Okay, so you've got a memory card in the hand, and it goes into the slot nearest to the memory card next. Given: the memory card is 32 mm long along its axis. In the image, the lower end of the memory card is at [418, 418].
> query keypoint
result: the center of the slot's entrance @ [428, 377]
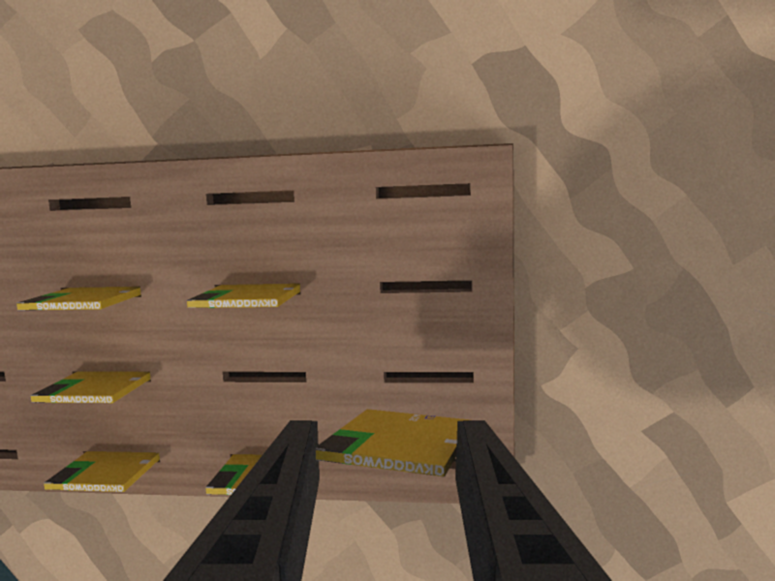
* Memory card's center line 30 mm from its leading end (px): [380, 459]
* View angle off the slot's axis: 18.9°
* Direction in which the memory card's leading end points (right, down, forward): [0.27, -0.04, 0.96]
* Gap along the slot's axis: 35.2 mm
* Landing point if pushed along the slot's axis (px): [428, 370]
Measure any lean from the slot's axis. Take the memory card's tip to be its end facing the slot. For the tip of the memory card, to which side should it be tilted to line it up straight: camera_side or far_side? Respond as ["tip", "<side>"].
["tip", "camera_side"]
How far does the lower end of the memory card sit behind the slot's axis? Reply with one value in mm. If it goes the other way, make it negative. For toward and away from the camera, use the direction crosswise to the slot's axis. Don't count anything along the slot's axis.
-2.1
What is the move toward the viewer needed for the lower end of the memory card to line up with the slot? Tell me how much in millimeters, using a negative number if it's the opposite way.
-2.1
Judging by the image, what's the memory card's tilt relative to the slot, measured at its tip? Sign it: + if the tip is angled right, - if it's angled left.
9.9°
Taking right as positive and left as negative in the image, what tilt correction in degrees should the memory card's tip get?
-9.9°
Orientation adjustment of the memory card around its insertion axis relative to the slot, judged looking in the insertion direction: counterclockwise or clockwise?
counterclockwise
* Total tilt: 11.7°
